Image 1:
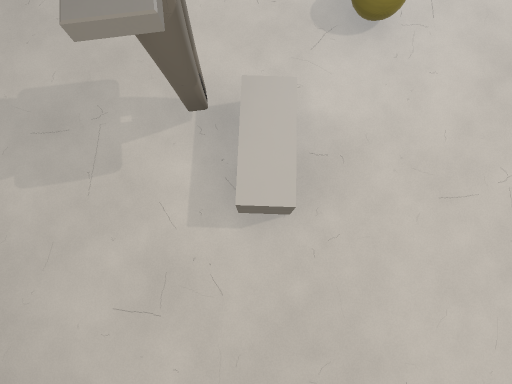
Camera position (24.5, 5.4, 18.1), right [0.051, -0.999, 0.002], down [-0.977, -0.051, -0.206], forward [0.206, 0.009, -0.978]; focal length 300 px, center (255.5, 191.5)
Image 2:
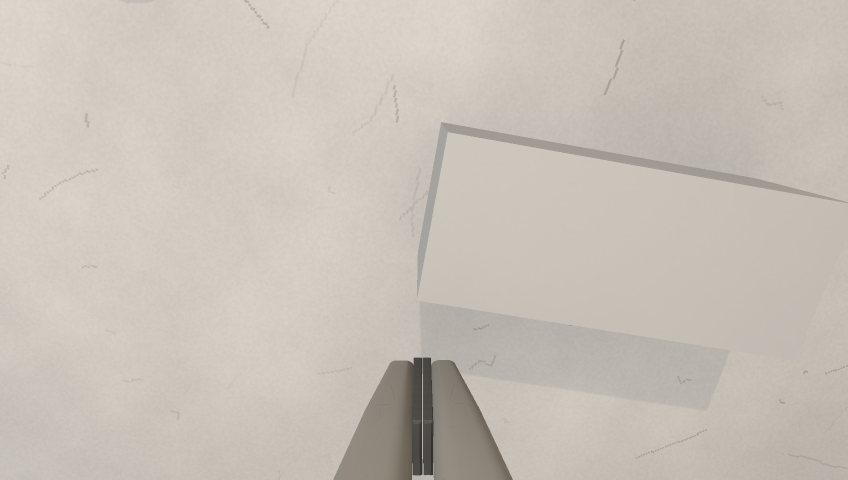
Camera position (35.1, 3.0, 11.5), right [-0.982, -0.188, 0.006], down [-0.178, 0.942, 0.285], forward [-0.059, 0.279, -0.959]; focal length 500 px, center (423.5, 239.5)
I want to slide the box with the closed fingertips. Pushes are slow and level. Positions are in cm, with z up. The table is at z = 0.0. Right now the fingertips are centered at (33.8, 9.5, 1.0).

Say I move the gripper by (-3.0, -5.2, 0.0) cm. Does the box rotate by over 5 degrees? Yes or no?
Yes
